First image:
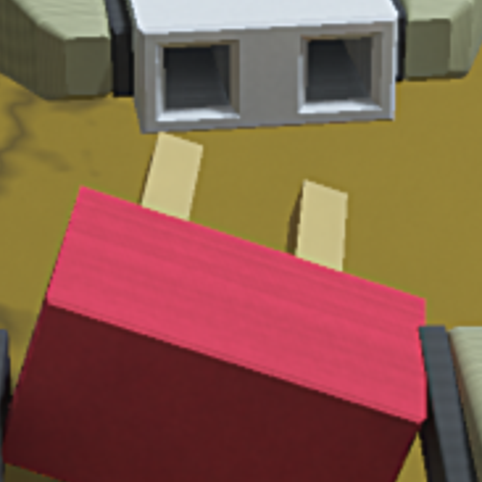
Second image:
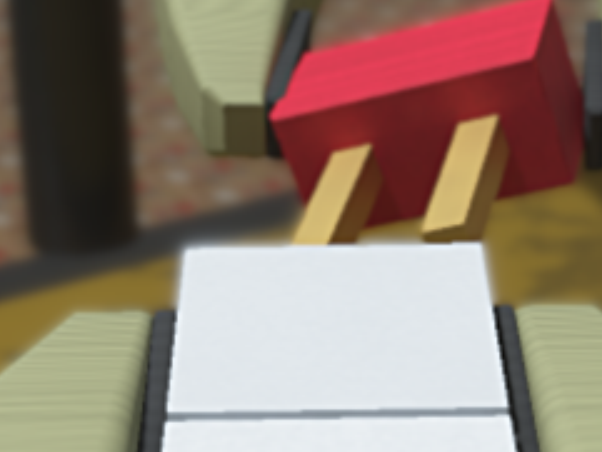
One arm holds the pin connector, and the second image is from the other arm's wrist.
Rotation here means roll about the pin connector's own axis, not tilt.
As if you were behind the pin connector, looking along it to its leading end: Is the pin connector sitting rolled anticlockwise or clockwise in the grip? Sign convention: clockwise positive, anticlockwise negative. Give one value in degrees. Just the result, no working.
18.4
